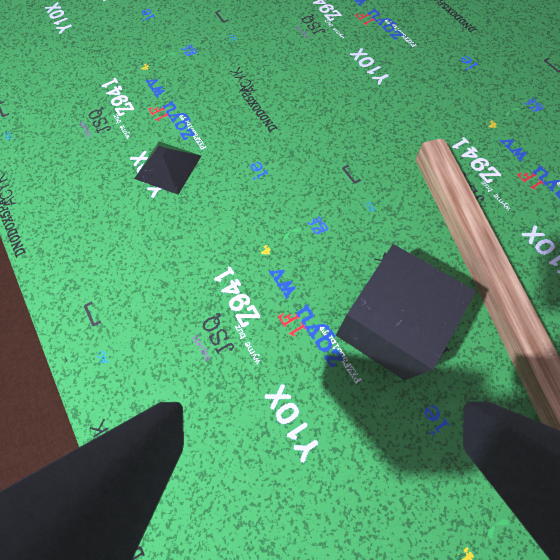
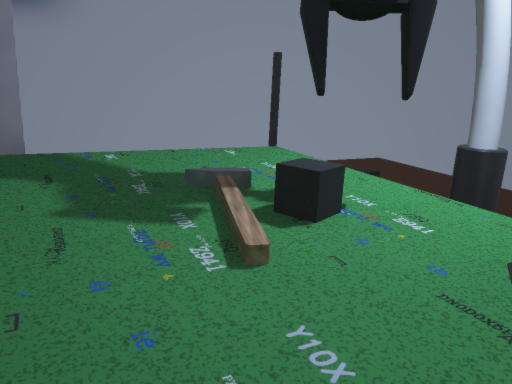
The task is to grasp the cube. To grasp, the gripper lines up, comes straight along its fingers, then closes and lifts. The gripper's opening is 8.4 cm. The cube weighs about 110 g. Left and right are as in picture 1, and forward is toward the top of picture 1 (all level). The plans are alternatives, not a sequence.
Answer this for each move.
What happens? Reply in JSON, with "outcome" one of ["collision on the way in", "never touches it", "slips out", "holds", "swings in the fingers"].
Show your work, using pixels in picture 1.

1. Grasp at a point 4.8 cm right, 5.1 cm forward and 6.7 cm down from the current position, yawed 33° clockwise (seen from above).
Open fingertips: (329, 277) and (478, 363)
Their height above the table: 4.8 cm
Way in: clear.
The fingers overlap it by 0.5 cm from their tips.
Width at the pads: 4.8 cm
Once gripped, the pads press on it head-on.
Weight: about 110 g
Center of mass: (398, 315)
The pads can hold that.
Answer: {"outcome": "holds"}

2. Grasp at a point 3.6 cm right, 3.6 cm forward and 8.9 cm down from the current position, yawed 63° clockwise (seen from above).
Open fingertips: (332, 291) and (413, 426)
Their height above the table: 2.6 cm
Way in: clear.
The fingers overlap it by 2.3 cm from their tips.
They meet a corner or a slope.
That's too steep for friction to hold.
Answer: {"outcome": "slips out"}

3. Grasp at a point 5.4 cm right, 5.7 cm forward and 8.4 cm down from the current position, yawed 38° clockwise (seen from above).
Open fingertips: (339, 274) and (470, 361)
Their height above the table: 3.1 cm
Way in: clear.
The fingers overlap it by 2.3 cm from their tips.
Width at the pads: 4.9 cm
Once gripped, the pads press on it head-on.
Weight: about 110 g
Center of mass: (398, 315)
The pads can hold that.
Answer: {"outcome": "holds"}

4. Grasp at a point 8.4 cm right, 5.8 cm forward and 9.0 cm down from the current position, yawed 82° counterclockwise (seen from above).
Open fingertips: (453, 390) and (450, 250)
Their height above the table: 2.5 cm
Way in: clear.
The fingers overlap it by 2.2 cm from their tips.
They meet a corner or a slope.
That's too steep for friction to hold.
Answer: {"outcome": "slips out"}

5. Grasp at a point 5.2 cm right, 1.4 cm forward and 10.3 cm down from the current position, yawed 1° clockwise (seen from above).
Open fingertips: (323, 396) and (472, 399)
Their height above the table: 1.2 cm
Way in: clear.
Between the pads: nothing. They close 0.5 cm to the side of it.
Answer: {"outcome": "never touches it"}
